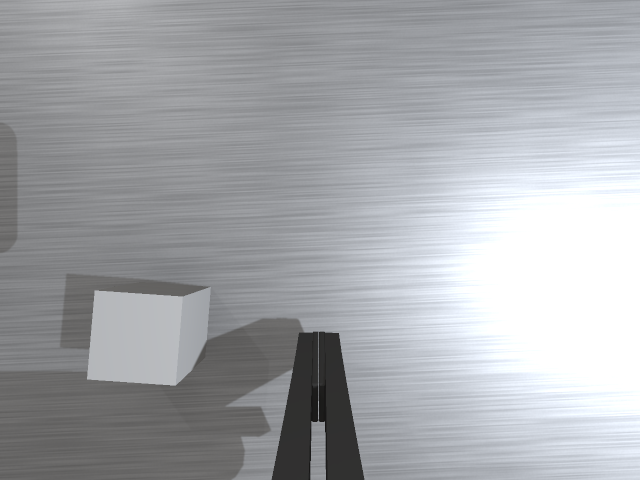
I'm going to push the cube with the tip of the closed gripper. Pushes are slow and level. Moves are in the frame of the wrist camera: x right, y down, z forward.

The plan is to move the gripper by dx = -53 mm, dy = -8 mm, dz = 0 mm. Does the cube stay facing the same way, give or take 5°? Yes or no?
Yes

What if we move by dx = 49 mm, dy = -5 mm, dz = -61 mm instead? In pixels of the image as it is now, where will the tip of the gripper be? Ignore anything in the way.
[572, 420]

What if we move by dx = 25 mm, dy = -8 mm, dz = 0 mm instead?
[386, 326]

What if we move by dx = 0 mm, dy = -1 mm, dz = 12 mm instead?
[318, 336]
